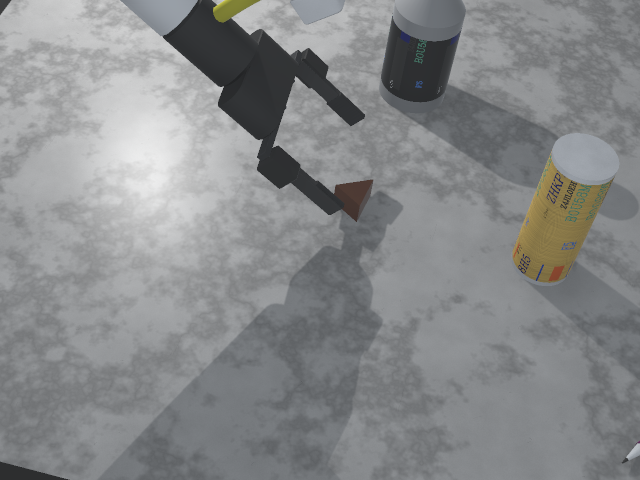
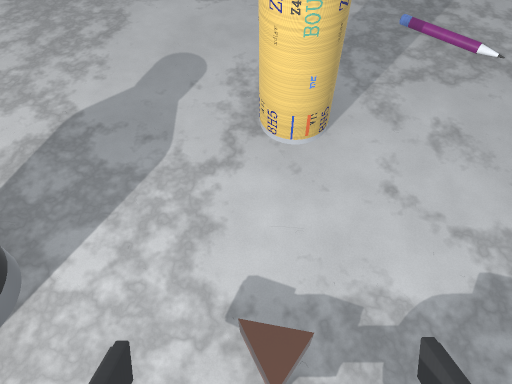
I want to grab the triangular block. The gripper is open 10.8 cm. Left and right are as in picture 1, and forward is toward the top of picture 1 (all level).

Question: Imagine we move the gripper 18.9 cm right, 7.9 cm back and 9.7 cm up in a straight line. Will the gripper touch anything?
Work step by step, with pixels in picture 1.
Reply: Path of the gripper's tip: (347, 163) to (610, 164)
Height above the table: 5.1 cm to 14.8 cm
Nothing is in the way.
Answer: No
